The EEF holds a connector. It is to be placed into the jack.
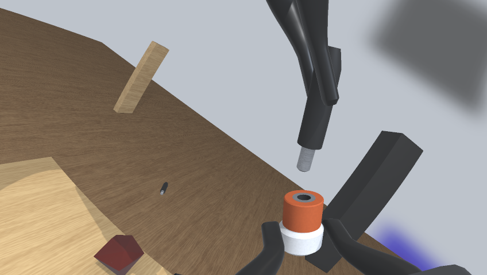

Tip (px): (302, 169)
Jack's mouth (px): (304, 197)
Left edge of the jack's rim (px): (297, 197)
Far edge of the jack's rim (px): (304, 194)
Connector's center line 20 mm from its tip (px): (315, 122)
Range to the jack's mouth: 11.2 cm
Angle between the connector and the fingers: 25°
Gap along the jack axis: 11.8 mm
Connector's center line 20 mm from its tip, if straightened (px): (305, 119)
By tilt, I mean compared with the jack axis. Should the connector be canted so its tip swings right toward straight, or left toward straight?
Right
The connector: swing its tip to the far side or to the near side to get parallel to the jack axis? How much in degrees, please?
8° to the near side
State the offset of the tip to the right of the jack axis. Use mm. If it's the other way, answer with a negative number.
-1.3
